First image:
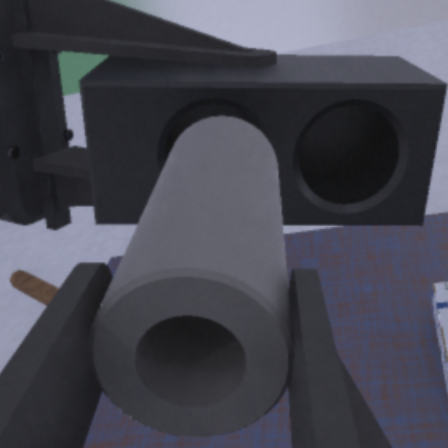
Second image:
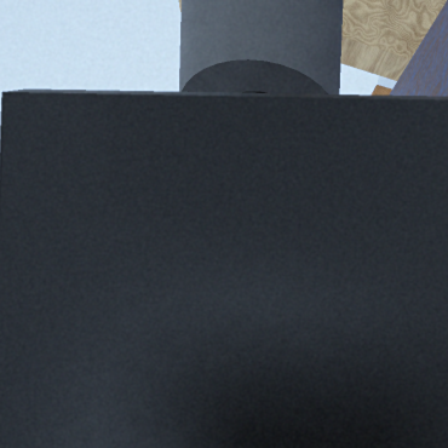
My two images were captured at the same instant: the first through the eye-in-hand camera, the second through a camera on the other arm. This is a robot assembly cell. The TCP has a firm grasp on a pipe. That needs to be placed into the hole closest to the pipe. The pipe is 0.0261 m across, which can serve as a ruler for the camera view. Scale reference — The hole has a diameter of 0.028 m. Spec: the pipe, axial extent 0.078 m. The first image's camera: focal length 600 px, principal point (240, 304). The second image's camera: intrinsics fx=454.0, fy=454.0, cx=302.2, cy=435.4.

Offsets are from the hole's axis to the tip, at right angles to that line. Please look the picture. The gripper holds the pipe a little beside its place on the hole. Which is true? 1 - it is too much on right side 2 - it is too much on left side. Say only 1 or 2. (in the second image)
2
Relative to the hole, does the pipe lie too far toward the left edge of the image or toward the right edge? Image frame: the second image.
It lies too far toward the left edge.
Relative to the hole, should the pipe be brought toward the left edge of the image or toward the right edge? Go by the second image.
It should be brought toward the right edge.
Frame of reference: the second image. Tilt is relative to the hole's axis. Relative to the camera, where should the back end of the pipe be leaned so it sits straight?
Away from the camera
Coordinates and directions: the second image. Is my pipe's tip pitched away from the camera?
Yes.
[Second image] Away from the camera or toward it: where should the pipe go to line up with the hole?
Toward it
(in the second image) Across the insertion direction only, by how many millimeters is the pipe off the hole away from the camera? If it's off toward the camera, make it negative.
+3 mm
